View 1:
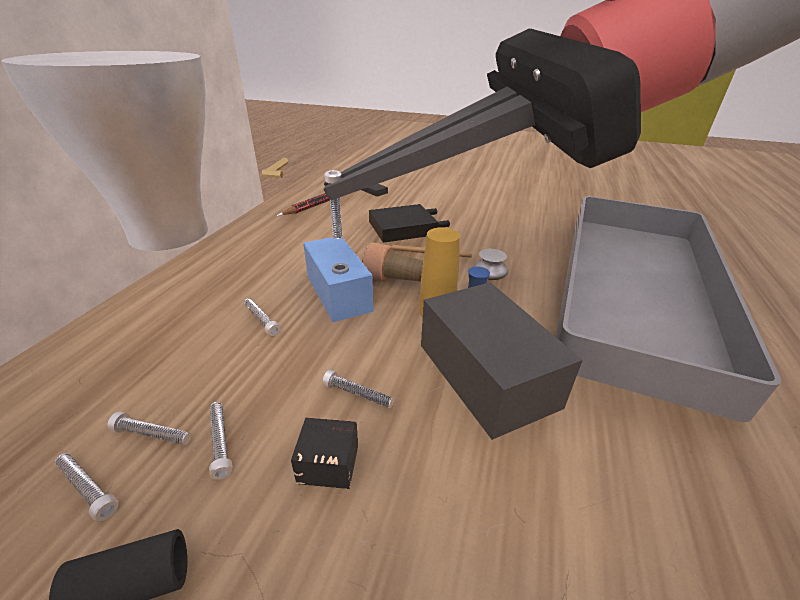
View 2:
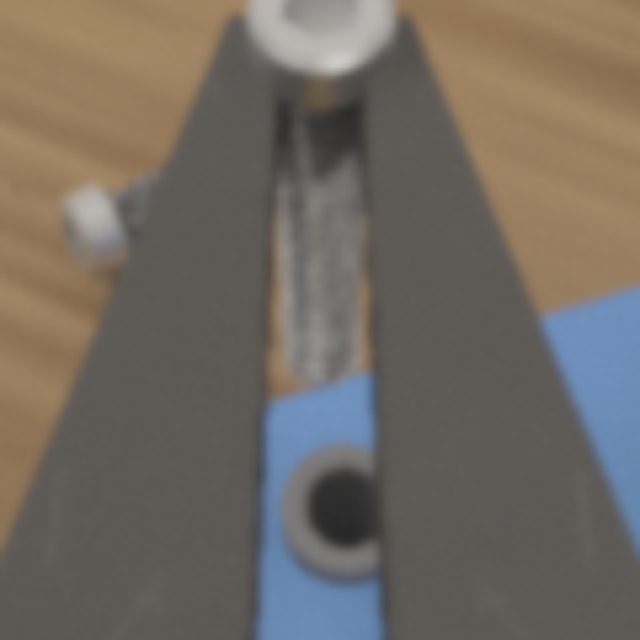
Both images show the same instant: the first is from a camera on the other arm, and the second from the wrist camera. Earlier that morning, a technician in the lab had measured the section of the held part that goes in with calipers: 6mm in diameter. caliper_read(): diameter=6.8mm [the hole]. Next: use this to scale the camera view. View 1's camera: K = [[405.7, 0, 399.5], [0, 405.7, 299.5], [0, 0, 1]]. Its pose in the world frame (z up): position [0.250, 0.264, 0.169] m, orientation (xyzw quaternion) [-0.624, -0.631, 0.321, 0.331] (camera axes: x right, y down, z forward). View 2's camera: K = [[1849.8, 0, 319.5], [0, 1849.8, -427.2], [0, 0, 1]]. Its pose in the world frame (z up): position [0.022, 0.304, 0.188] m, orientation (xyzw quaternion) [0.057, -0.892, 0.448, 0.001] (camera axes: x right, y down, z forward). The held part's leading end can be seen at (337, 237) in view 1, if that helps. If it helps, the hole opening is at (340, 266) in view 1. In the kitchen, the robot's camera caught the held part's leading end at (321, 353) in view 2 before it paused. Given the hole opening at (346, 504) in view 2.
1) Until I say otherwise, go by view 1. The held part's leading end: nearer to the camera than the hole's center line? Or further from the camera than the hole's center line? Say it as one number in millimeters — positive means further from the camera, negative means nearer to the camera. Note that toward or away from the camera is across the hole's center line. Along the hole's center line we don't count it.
-3.3

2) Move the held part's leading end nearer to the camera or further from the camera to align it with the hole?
Further

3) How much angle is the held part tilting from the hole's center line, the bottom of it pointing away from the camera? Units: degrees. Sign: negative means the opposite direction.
3

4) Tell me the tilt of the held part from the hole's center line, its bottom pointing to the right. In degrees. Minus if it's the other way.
0
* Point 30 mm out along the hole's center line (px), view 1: (336, 224)
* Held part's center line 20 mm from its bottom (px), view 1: (335, 207)
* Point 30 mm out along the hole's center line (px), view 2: (371, 303)
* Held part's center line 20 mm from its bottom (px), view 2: (321, 198)
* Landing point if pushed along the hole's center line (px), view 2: (306, 504)
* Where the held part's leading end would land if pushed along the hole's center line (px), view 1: (340, 269)
